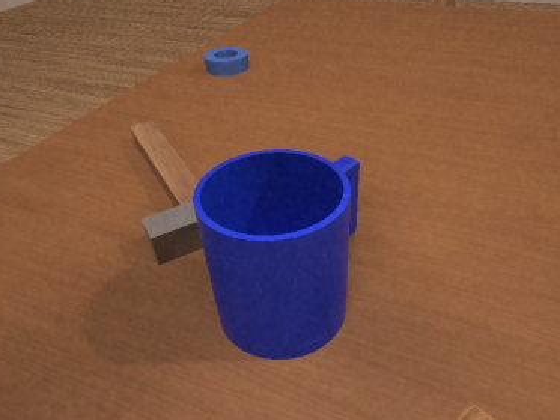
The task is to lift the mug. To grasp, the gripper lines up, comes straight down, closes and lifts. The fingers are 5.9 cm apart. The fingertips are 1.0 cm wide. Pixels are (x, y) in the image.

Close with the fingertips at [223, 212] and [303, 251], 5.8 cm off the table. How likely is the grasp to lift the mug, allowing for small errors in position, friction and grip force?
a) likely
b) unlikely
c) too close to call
c
